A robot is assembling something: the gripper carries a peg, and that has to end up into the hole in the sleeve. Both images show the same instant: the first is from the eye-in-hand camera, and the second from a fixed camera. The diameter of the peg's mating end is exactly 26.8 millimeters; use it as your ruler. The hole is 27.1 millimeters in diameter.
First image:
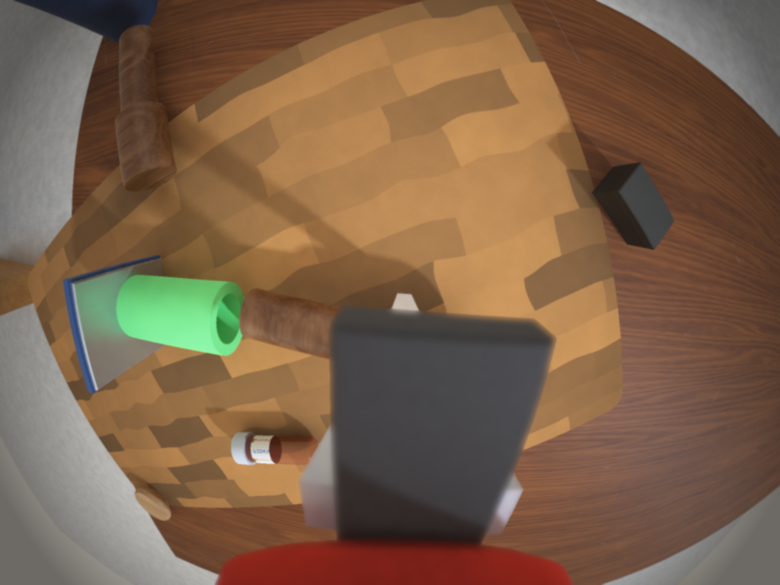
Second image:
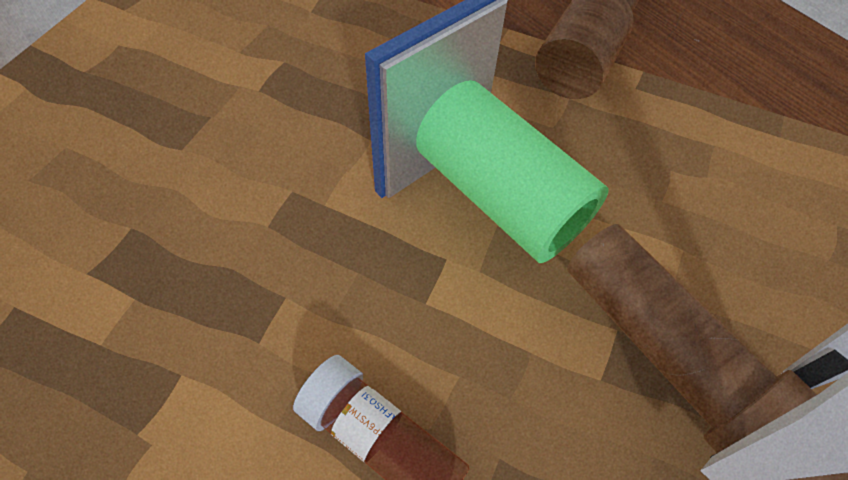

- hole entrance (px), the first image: [229, 318]
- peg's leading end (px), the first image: [251, 312]
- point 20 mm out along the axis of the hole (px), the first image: [262, 322]
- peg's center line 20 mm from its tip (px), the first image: [285, 321]
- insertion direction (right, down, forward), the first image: [-1.00, -0.08, 0.02]
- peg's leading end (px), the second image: [593, 248]
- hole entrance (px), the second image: [573, 226]
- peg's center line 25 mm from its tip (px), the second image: [640, 296]
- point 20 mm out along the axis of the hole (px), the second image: [613, 260]
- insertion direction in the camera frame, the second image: [-0.65, -0.66, 0.38]
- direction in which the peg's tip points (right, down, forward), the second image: [-0.56, -0.70, 0.45]
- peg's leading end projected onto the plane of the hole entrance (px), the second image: [573, 230]
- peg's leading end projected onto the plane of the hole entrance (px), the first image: [234, 310]
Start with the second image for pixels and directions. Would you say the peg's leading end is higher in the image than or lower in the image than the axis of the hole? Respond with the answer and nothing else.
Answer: lower
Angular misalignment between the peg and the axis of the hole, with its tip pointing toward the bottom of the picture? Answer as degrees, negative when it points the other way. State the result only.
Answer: -4
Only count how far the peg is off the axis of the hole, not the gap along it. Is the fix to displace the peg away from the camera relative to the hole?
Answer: No
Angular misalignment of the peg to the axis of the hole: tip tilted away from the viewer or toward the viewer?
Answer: away
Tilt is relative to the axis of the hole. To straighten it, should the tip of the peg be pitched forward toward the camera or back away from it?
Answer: The tip should be pitched forward toward the camera.
